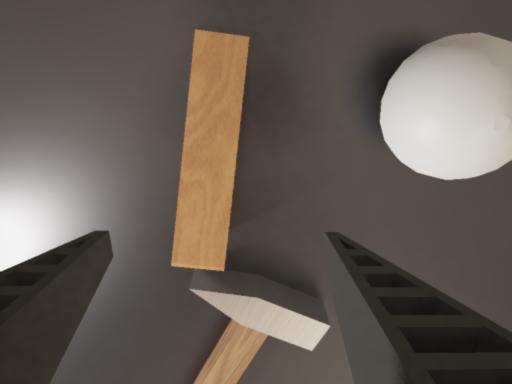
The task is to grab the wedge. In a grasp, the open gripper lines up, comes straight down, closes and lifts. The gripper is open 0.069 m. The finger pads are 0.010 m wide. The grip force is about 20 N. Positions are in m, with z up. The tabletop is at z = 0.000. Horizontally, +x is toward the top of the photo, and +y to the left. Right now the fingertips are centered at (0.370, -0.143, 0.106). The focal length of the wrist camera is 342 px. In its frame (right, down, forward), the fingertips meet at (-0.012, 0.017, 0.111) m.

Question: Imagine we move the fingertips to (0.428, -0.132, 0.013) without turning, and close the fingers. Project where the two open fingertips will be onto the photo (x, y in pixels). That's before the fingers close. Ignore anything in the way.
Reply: (140, 50) and (276, 52)

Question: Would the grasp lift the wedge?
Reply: No

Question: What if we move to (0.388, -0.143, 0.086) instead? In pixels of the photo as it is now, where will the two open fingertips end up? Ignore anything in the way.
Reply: (123, 172) and (316, 174)

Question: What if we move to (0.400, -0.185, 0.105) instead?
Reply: (240, 155) and (472, 158)
